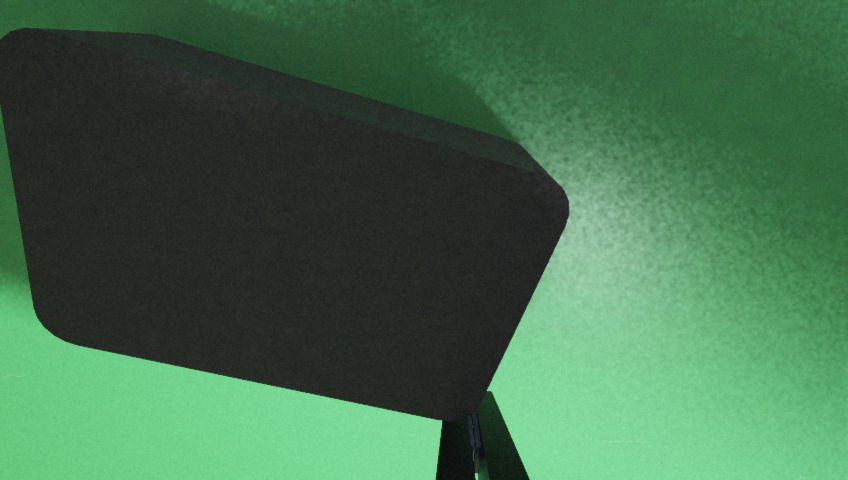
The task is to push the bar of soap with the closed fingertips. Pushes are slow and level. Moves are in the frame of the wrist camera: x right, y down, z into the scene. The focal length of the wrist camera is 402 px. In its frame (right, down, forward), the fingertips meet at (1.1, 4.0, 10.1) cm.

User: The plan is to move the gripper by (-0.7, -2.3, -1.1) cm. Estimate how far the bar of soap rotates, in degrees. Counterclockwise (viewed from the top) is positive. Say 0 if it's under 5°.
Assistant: 18

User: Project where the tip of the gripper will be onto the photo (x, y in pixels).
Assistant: (442, 317)

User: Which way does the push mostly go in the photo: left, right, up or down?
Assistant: up

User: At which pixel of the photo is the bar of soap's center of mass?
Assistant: (305, 238)

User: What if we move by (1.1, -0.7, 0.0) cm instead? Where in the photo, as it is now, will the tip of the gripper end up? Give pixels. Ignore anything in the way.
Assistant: (511, 374)

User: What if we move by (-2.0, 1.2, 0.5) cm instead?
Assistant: (390, 440)

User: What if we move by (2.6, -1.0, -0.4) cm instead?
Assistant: (577, 365)
